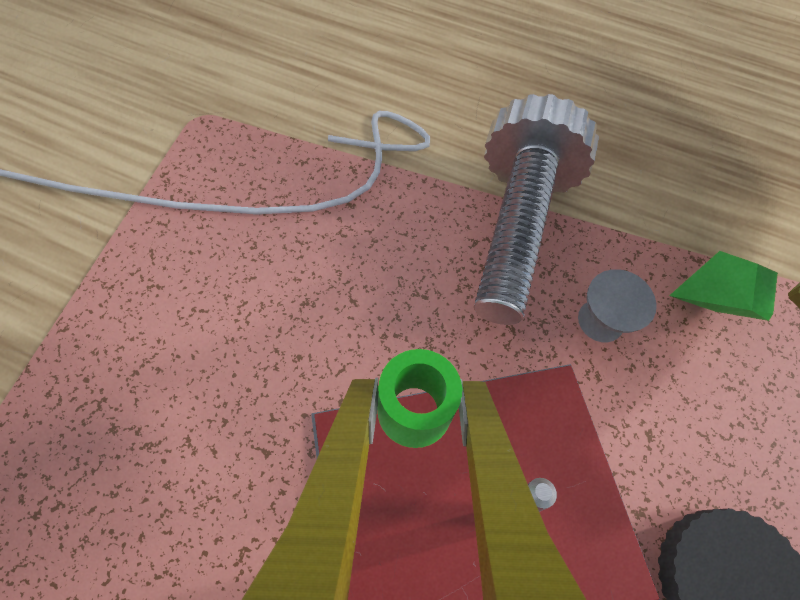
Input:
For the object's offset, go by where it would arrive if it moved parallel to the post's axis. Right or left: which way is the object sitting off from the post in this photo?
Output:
left

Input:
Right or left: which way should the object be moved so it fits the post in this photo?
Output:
right

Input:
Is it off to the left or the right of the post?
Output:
left

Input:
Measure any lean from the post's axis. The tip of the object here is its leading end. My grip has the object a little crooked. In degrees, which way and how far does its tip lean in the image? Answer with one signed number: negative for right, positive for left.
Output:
2.3°

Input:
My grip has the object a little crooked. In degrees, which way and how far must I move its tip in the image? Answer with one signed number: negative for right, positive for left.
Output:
-2.3°

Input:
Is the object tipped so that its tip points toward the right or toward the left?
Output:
Its tip points toward the left.

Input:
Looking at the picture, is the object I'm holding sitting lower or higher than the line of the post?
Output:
higher

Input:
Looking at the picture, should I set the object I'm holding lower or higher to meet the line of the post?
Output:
lower

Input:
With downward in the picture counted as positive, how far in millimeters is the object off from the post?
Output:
-19.1 mm
